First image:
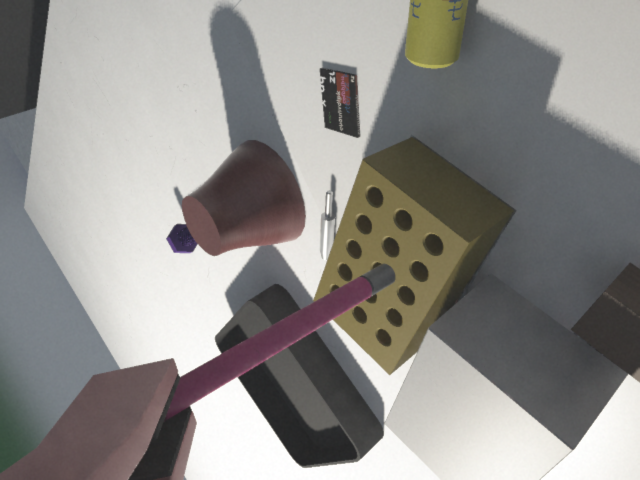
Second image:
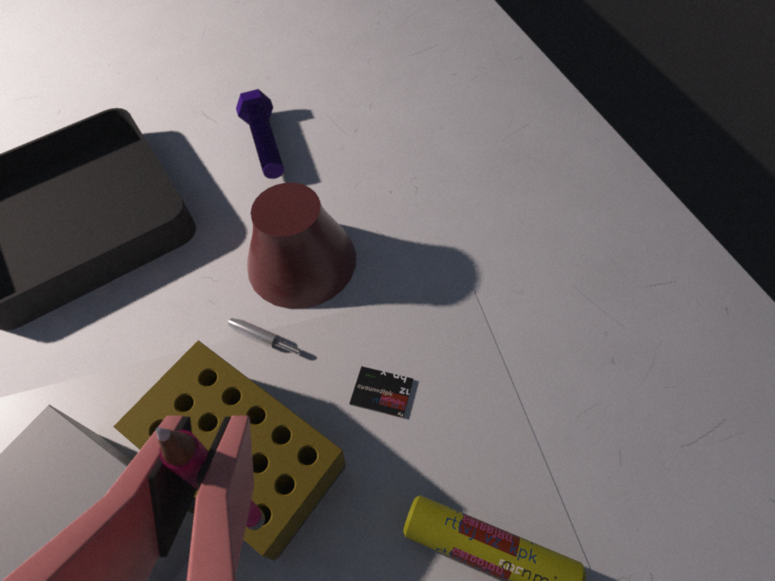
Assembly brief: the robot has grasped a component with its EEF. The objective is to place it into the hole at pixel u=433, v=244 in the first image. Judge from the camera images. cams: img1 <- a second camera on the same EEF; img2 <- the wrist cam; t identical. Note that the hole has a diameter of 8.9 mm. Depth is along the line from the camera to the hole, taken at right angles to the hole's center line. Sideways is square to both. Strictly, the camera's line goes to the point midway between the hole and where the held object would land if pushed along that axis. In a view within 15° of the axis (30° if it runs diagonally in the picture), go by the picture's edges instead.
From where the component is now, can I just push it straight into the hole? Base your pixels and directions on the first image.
No. Swing the component's back end 3° toward the bottom of the picture, pivoting on its leading end. Shift the component 7 mm to the far side. Then slide it straight in.
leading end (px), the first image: [388, 272]
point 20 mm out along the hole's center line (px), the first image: [403, 264]
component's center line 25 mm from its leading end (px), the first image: [340, 301]
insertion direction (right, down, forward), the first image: [0.70, -0.38, 0.61]
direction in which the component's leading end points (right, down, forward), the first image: [0.72, -0.33, 0.61]
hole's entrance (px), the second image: [261, 515]
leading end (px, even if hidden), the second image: [255, 519]
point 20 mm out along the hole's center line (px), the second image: [253, 509]
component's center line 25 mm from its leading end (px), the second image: [245, 511]
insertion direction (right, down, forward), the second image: [-0.03, 0.48, 0.88]
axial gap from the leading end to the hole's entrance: 35 mm
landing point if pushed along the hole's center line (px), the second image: [268, 528]
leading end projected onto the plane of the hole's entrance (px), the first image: [443, 236]
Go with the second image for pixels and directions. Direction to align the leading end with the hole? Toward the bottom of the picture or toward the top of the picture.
up
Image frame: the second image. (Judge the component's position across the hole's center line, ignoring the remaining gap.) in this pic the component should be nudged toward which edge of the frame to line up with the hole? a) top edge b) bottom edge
a
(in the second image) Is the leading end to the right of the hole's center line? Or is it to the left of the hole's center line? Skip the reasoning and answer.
right
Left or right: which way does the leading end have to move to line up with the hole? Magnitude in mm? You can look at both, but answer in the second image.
4 mm left
